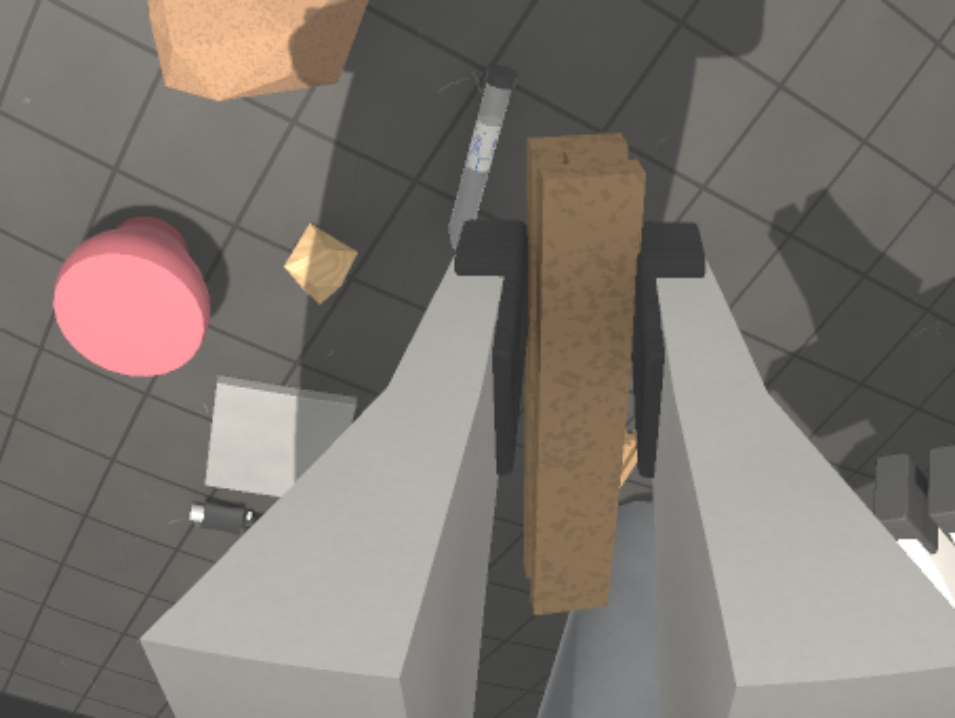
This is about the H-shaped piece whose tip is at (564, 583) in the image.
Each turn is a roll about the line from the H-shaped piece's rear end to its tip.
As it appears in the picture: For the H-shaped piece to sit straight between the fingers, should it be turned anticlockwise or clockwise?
clockwise
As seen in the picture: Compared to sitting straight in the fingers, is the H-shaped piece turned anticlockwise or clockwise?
anticlockwise
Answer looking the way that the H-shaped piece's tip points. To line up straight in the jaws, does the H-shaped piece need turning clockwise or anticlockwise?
clockwise
